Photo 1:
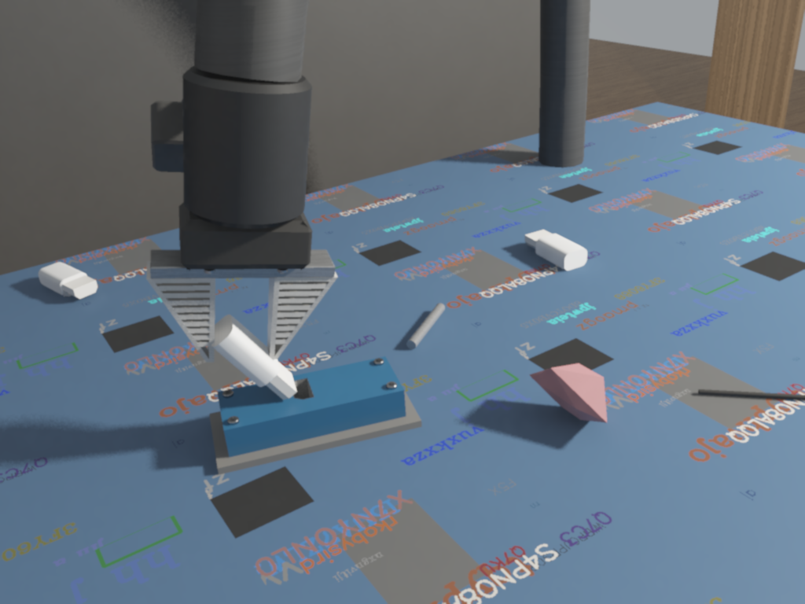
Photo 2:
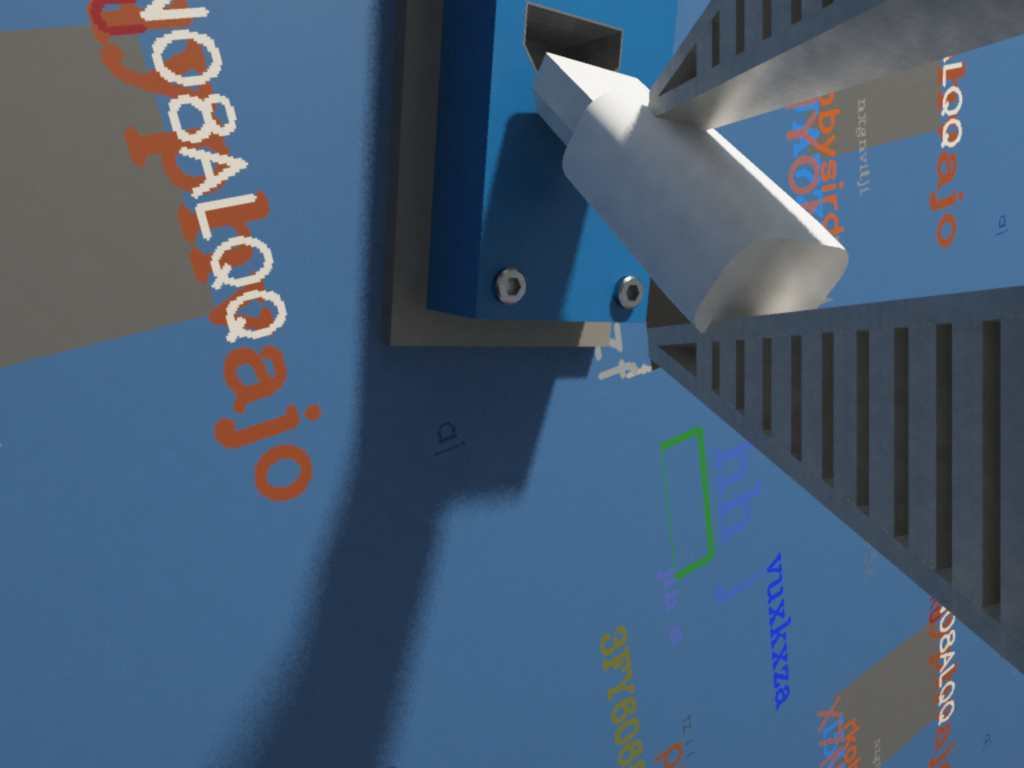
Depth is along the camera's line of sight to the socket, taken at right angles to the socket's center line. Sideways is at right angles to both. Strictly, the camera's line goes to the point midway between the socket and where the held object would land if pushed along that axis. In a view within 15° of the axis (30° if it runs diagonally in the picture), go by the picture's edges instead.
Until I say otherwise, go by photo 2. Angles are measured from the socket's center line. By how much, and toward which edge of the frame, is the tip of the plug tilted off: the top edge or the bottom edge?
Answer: 31.4° toward the top edge

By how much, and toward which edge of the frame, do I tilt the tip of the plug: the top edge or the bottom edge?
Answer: 31.4° toward the bottom edge

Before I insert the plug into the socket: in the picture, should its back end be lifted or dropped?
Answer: Lifted

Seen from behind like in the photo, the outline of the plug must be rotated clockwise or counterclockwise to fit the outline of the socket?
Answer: counterclockwise

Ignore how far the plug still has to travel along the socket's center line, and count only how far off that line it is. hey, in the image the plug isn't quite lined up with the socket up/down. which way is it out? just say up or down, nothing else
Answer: down

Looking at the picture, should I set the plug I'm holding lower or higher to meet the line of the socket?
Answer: higher

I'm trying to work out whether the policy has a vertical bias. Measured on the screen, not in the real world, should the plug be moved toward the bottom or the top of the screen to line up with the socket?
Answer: Top
